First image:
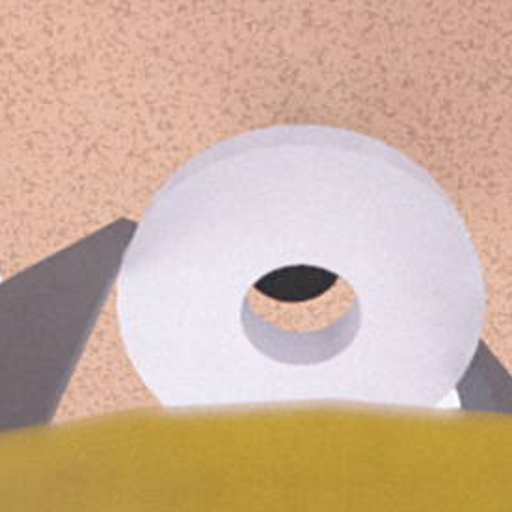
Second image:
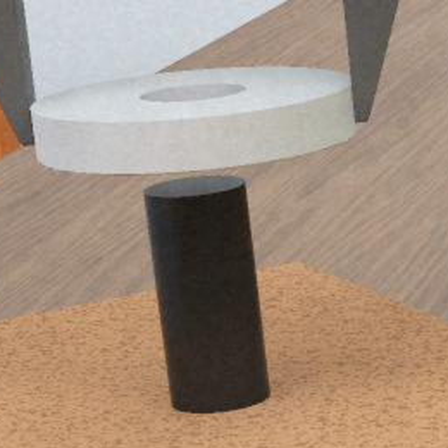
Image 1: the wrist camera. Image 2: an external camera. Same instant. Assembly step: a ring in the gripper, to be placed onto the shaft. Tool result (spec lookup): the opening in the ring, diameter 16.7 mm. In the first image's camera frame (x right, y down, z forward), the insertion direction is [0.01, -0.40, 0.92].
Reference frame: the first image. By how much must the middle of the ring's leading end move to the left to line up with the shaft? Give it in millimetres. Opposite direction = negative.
+1.5

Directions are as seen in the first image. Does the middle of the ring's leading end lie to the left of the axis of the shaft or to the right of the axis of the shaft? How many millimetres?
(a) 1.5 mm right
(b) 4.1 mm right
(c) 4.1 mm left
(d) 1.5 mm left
a

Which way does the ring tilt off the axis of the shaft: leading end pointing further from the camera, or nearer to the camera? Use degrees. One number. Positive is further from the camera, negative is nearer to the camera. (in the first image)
0
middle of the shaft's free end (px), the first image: (292, 259)
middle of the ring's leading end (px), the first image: (300, 284)
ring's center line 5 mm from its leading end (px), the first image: (300, 303)
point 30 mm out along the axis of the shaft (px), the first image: (286, 387)
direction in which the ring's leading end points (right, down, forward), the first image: [0.00, -0.39, 0.92]
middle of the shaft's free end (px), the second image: (194, 186)
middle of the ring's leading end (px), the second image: (198, 143)
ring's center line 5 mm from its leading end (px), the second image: (195, 112)
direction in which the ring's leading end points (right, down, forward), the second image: [0.06, 0.96, 0.28]
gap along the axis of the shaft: 6.7 mm
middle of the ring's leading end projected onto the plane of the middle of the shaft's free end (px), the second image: (203, 185)
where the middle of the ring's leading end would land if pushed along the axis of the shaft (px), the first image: (301, 262)
